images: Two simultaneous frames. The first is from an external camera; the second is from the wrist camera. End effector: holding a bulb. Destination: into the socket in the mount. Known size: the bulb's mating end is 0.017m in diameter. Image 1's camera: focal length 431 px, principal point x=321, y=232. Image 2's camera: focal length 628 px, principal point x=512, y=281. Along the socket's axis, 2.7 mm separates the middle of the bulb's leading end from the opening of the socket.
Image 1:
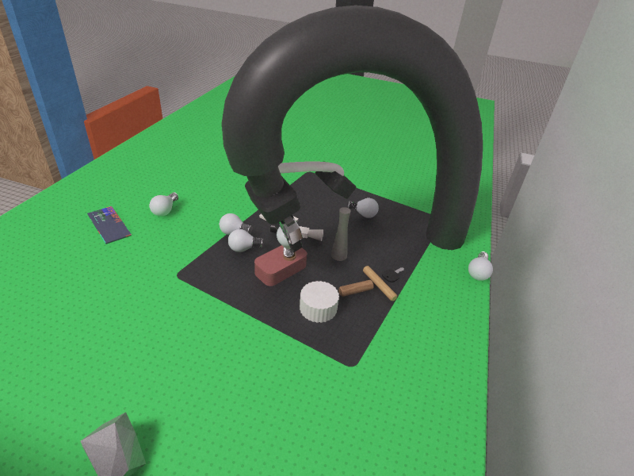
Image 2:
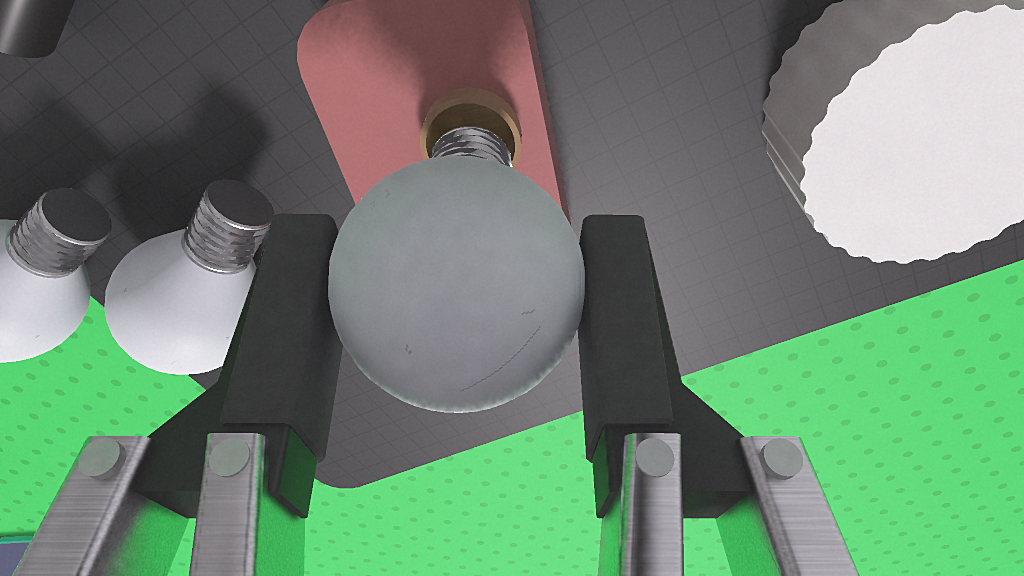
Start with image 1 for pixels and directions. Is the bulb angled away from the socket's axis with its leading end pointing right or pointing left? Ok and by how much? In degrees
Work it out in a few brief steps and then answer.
Leading end at x=288, y=253
10 mm back along its center line: x=288, y=248
If it were straight, that would be at x=288, y=248
The difference has a component of 0.0 px right
At about 0.63 px/mm, that's 0.0 / 0.63 = 0.0 mm
Its back end leans asin(0.0 / 10) = 0° that way
Answer: 0°

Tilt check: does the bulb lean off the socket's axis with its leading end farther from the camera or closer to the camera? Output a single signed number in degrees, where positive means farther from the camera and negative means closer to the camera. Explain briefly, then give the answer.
If it were straight, the bulb would be seen about 49° from end-on
It's seen about 47° from end-on
Its back end leans 49 - 47 = 2° closer to the camera, so its leading end points farther from the camera
Answer: 2

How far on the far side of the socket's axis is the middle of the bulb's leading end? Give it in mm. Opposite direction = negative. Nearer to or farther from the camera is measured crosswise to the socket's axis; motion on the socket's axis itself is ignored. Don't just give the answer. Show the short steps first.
Image 1: leading end at x=288, y=253, socket at x=289, y=254
Image 2: leading end at x=471, y=162, socket at x=470, y=146
Let g be the gap along the axis, d the offset away from image 1's camera, and s the offset to the right in image 1
s ≈ -1.8 mm
In image 1 it looks 1.2 mm out along the axis: 0.76 g + 0.65 d = 1.2
In image 2 it looks 0.7 mm across the axis (right is positive): -0.96 d + 0.3 s = 0.7
Solving: g = 2.7 mm, d = -1.3 mm
Answer: -1.3
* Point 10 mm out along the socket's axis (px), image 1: x=289, y=249
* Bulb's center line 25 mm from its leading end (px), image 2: x=464, y=231
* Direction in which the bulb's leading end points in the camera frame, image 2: [0.00, -0.62, 0.78]
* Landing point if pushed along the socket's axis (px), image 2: x=472, y=156
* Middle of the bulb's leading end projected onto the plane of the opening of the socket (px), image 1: x=288, y=254
